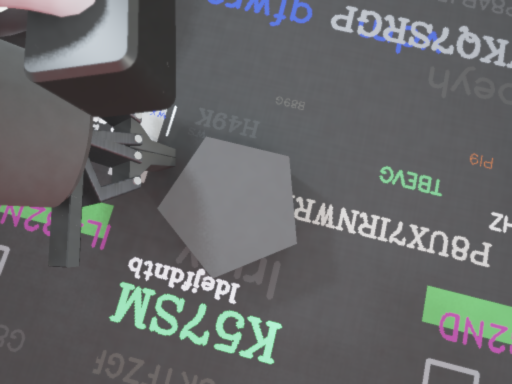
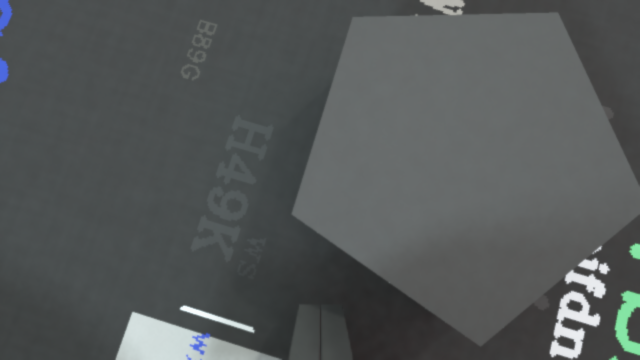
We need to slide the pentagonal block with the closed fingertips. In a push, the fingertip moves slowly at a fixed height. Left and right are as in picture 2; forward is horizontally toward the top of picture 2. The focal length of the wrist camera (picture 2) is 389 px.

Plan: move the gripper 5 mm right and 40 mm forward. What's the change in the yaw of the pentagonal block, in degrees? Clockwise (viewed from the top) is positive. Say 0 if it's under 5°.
15
